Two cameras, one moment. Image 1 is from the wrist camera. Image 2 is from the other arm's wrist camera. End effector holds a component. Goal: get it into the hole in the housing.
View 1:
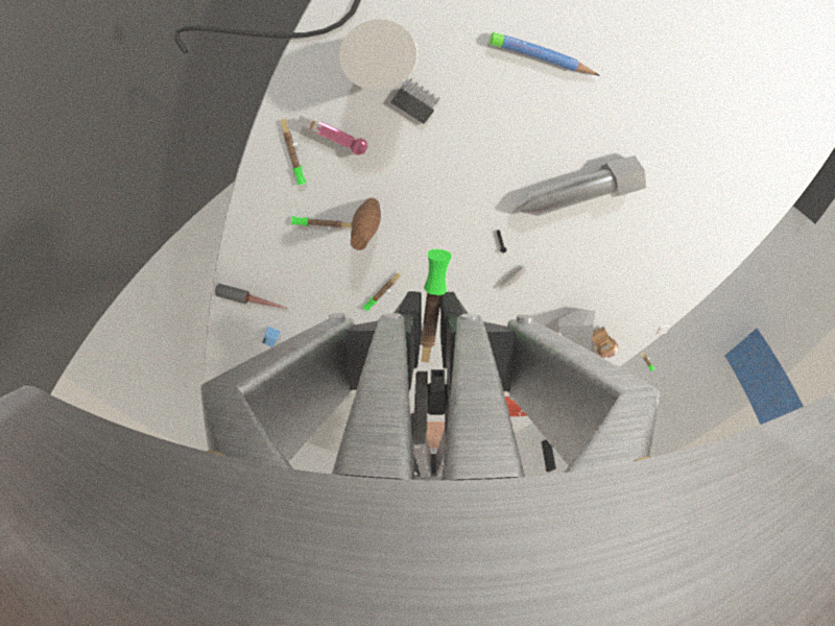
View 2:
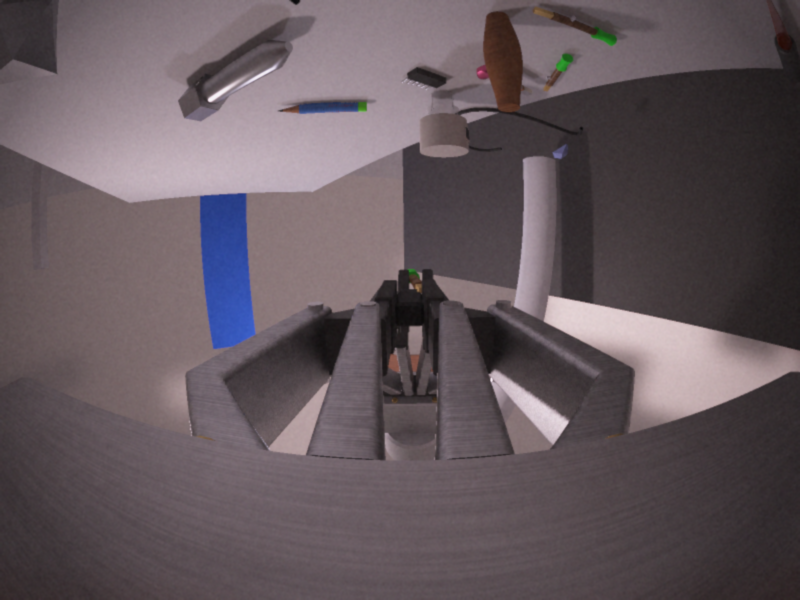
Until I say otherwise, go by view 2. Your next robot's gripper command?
Tilt the component's rear end 5° right, pivoting on its tip. Shift the component 6.5 mm left. Then push it straight in.

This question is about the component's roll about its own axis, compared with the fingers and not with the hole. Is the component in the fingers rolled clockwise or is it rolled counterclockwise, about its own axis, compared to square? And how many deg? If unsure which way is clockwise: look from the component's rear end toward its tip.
Hard to tell from this view: probably between 24° clockwise and 4° counterclockwise. A closer look or another angle would help.

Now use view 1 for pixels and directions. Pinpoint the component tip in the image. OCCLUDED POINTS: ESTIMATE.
(425, 360)

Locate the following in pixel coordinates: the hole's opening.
(437, 373)

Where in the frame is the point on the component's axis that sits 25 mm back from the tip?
(430, 324)

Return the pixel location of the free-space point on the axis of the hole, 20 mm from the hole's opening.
(439, 348)

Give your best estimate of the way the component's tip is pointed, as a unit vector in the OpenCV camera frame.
[-0.07, 0.74, 0.67]

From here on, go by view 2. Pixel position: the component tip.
(422, 290)

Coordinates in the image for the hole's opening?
(409, 295)

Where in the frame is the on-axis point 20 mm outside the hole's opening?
(409, 287)

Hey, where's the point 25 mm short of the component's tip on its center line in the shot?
(416, 282)

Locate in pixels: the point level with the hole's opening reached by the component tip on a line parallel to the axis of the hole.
(423, 294)

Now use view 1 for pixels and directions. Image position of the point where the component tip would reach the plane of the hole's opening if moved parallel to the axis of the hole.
(425, 373)
